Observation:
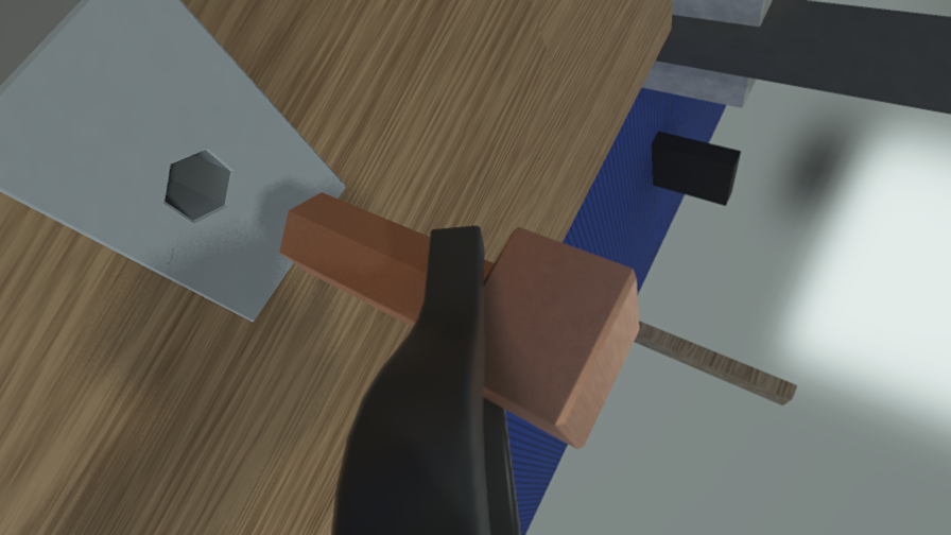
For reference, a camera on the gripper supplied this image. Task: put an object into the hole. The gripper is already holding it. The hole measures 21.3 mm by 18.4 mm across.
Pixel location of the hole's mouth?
(200, 186)

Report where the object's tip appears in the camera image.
(312, 232)

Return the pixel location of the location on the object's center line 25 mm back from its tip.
(386, 266)

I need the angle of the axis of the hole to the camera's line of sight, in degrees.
36

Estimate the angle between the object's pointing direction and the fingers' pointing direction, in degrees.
57

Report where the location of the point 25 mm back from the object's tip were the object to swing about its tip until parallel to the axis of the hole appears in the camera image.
(387, 266)

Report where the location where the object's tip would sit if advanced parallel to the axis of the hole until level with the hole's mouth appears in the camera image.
(203, 181)

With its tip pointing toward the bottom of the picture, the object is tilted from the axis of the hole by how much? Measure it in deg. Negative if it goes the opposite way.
0

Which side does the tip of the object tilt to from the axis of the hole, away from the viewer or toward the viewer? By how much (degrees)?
0°

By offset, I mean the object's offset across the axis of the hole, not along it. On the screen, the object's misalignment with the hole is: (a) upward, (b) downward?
(a) upward

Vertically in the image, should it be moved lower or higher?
Lower
